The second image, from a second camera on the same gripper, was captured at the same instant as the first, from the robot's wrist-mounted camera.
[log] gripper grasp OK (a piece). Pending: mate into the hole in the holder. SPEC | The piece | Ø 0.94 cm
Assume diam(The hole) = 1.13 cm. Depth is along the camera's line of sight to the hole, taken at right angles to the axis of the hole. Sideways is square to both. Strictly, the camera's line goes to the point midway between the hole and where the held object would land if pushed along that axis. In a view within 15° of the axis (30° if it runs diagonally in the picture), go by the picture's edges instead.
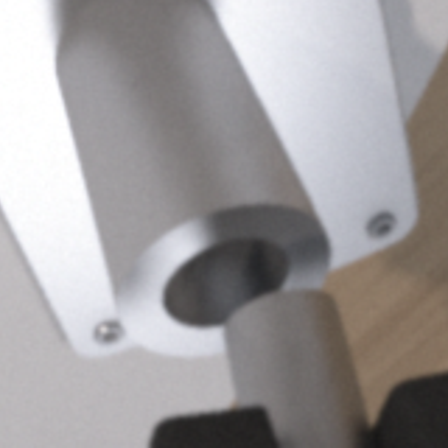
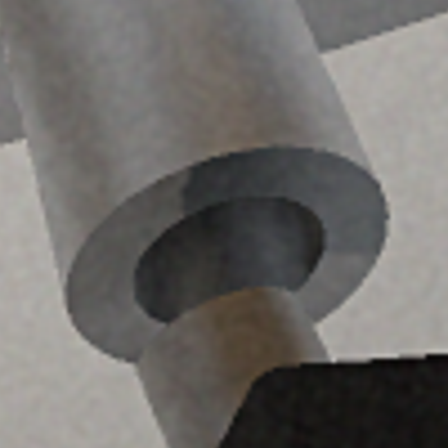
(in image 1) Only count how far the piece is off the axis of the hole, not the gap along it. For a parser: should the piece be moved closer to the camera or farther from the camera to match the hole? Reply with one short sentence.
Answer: It should be moved farther from the camera.

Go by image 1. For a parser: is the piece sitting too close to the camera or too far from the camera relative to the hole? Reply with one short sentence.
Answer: It is too close to the camera.

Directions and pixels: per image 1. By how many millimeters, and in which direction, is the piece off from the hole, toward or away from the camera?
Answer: 1.9 mm toward the camera

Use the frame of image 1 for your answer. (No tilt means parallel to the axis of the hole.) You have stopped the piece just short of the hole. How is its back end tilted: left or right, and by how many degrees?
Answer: Left, 6.4°

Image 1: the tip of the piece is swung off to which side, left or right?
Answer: right

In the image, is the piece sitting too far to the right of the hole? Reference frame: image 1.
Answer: Yes

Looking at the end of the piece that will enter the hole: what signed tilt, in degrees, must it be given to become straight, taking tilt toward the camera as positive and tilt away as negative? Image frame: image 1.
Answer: -6.5°

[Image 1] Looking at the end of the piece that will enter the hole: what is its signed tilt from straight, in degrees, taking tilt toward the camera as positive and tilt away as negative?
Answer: 6.5°
